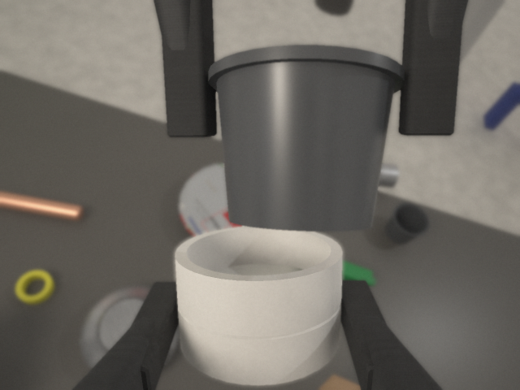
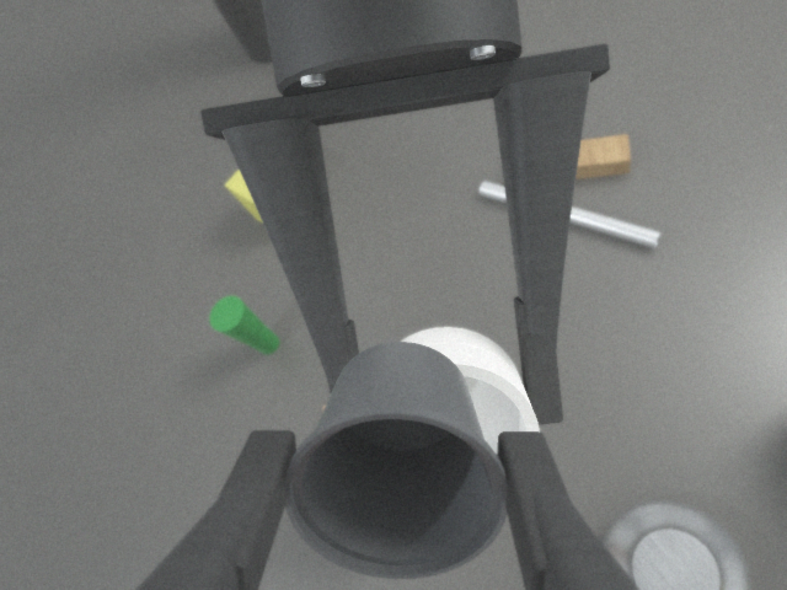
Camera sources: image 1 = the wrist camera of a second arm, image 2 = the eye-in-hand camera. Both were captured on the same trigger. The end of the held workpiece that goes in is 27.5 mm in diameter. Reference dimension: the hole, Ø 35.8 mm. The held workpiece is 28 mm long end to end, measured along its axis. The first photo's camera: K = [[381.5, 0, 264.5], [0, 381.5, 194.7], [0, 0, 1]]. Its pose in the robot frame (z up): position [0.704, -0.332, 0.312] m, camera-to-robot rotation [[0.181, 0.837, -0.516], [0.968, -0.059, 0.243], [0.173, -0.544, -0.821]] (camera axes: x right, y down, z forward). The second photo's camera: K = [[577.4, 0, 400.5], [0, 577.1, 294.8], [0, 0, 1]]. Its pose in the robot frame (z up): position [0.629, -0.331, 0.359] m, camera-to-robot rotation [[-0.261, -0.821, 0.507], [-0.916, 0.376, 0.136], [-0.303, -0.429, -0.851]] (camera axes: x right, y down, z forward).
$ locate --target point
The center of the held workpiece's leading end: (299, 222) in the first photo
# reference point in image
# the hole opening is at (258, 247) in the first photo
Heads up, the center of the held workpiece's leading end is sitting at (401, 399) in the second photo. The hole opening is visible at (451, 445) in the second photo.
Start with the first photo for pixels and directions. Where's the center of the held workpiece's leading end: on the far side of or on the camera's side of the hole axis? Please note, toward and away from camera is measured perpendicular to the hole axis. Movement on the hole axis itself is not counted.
Camera's side

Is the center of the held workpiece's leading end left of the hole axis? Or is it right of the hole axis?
Right

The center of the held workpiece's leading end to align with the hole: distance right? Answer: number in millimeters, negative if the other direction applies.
-8.9

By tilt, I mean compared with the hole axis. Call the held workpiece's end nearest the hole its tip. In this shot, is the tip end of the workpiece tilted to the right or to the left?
It's tilted to the left.

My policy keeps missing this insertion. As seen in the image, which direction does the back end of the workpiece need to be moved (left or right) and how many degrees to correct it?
Left, 2.2 degrees

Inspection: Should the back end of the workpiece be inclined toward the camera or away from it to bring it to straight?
The back end should be inclined 8.8° toward the camera.
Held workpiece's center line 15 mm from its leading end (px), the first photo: (301, 144)
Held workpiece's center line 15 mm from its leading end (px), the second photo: (398, 449)
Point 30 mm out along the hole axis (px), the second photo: (461, 535)
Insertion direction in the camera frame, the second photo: [0.02, -0.30, 0.95]
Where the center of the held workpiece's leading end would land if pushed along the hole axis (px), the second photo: (402, 374)
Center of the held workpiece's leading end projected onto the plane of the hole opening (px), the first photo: (299, 278)

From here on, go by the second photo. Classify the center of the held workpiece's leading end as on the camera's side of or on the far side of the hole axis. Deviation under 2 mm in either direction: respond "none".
Camera's side

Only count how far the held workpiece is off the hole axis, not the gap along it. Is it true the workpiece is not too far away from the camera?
Yes
